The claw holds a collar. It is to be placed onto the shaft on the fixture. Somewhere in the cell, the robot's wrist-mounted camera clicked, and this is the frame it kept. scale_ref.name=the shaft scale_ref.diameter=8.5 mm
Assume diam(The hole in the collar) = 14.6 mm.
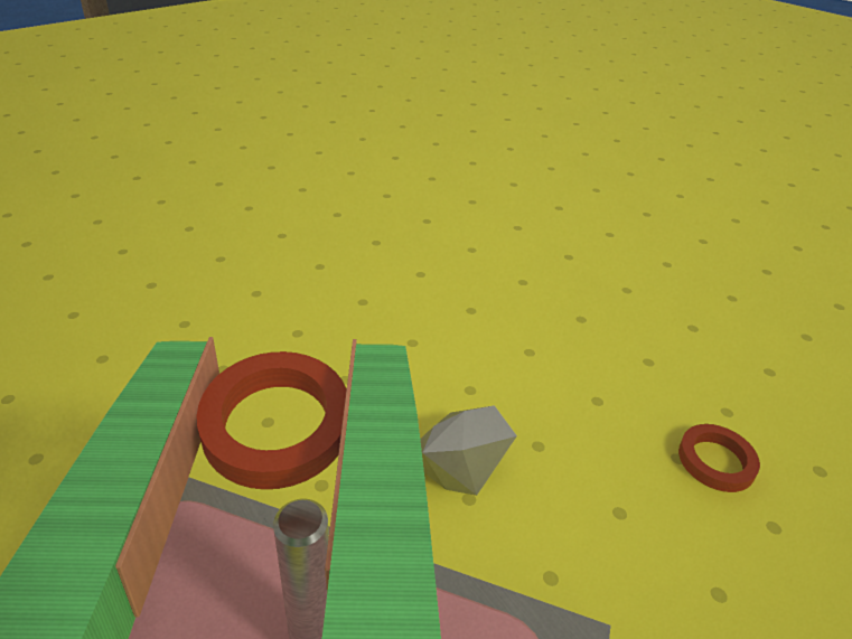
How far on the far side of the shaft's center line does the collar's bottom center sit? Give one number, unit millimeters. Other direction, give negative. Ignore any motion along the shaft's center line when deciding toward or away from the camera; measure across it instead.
4.4
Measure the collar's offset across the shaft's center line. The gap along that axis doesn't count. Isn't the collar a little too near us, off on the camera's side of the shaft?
No
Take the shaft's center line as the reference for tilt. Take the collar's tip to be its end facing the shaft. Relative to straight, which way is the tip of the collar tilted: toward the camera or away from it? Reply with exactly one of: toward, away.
away
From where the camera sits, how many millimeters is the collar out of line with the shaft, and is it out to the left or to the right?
1.9 mm, to the left
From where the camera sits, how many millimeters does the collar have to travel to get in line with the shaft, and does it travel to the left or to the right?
1.9 mm, to the right
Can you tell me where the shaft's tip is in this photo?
[300, 518]
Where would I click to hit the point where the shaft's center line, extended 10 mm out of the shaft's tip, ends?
[296, 478]
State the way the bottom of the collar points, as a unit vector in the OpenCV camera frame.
[-0.06, 0.78, 0.63]
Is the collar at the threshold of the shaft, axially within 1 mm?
no
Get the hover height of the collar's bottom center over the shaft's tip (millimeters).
17.1 mm
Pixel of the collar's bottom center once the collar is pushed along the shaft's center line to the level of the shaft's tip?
[285, 497]
